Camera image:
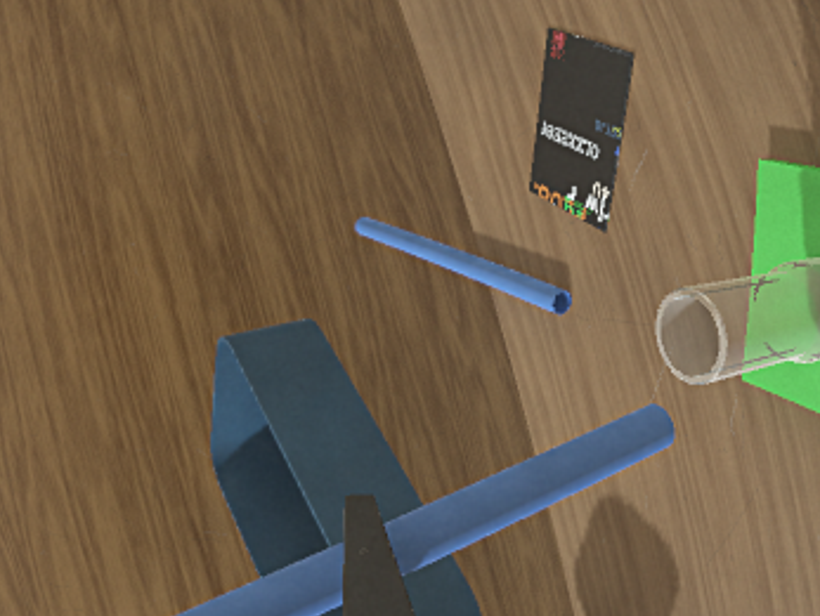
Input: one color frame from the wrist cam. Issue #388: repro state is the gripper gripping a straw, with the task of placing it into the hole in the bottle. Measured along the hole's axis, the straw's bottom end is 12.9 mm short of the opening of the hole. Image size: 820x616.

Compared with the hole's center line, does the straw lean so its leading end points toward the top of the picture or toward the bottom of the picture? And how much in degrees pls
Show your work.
Leading end at (658, 425)
50 mm back along its center line: (438, 528)
If it were straight, that would be at (432, 495)
The difference has a component of 34.2 px toward the bottom of the picture
At about 6.23 px/mm, that's 34.2 / 6.23 = 5.5 mm
Its back end leans asin(5.5 / 50) = 6° that way, so its leading end points toward the top of the picture
Answer: up, 6°
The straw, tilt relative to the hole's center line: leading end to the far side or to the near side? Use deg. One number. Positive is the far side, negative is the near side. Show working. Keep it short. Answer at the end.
If it were straight, the straw would be seen about 48° from end-on
It's seen about 50° from end-on
Its back end leans 50 - 48 = 2° to the far side, so its leading end points to the near side
Answer: -2
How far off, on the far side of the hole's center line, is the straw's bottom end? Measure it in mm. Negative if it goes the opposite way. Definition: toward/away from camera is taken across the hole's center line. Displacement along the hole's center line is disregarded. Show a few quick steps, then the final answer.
Leading end at (658, 425), hole at (688, 336)
Gap along the axis ≈ 12.9 mm
Pushed straight in, it lands at (703, 411)
Its miss has a component of 6.3 px to the far side
Scale that way ≈ 3.55 px/mm
Offset = 6.3 / 3.55 = 1.8 mm
Answer: +1.8
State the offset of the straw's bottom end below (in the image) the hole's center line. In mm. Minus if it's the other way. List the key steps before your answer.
Leading end at (658, 425), hole at (688, 336)
Gap along the axis ≈ 12.9 mm
Pushed straight in, it lands at (703, 411)
Its miss has a component of 76.3 px toward the bottom of the picture
Scale that way ≈ 5.11 px/mm
Offset = 76.3 / 5.11 = 14.9 mm
Answer: +14.9
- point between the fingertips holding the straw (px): (357, 548)
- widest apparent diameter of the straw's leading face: 46 px
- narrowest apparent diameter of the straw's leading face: 29 px
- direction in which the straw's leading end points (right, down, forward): [0.87, -0.37, 0.32]
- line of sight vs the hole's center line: 44°
